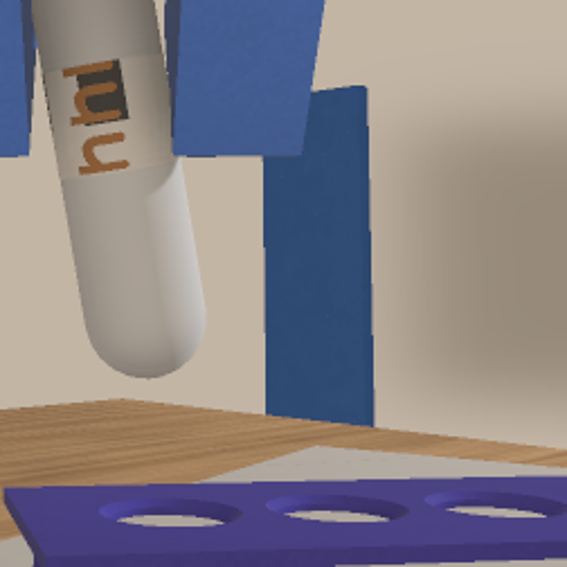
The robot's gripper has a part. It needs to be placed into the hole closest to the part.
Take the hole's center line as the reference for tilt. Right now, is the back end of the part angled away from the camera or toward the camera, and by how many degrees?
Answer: Toward the camera, 8 degrees
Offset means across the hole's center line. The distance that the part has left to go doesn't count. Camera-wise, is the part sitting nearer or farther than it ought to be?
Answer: nearer
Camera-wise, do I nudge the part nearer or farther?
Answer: farther
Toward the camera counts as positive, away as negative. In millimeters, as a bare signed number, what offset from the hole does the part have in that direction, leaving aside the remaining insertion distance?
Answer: 3.2
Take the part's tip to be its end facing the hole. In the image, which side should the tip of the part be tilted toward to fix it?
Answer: Left
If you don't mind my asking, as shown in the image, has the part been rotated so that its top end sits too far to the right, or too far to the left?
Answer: Its top end sits 9° too far to the left.
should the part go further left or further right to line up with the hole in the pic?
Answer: further right
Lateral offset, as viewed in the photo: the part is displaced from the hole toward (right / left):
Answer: Left
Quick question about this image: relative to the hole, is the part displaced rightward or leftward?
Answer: It's displaced leftward.
